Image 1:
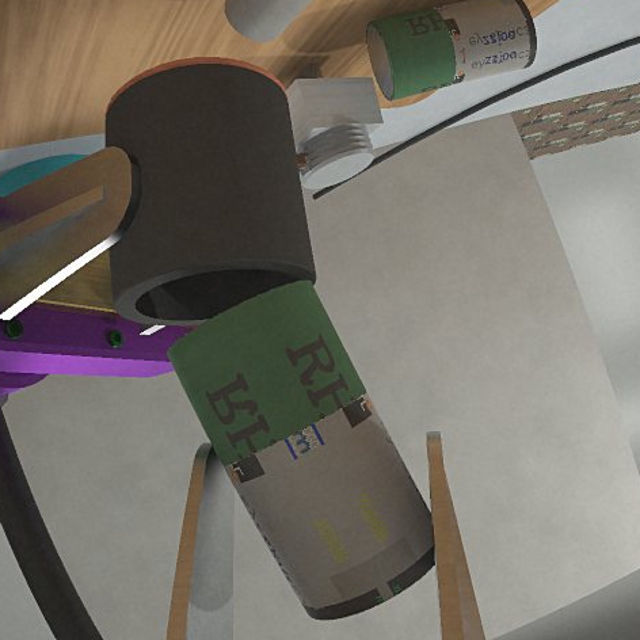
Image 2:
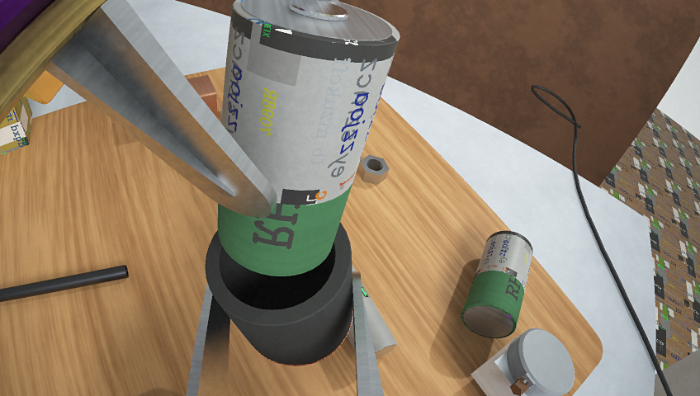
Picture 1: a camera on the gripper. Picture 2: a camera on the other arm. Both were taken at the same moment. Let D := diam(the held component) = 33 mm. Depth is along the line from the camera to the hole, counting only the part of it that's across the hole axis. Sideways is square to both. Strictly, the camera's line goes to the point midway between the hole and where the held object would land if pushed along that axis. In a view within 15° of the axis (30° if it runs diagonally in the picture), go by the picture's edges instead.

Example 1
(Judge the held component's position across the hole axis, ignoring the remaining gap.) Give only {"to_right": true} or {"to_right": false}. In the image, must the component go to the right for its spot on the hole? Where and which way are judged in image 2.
{"to_right": false}
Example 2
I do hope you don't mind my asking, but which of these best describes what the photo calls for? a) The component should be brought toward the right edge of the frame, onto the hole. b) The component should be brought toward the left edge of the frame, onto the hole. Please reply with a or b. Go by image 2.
b
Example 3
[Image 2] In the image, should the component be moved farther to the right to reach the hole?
No
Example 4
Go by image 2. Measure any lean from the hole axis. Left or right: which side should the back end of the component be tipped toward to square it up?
Left
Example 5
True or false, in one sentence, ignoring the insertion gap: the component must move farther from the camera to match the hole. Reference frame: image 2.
False, it must not move farther from the camera.
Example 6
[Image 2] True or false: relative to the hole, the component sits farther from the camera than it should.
True
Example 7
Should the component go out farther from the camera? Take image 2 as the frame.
No
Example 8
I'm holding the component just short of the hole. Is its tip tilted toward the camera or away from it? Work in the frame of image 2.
Toward the camera.
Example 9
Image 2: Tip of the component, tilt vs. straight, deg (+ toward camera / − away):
5°
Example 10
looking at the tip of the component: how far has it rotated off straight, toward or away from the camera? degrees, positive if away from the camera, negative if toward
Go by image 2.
-5°
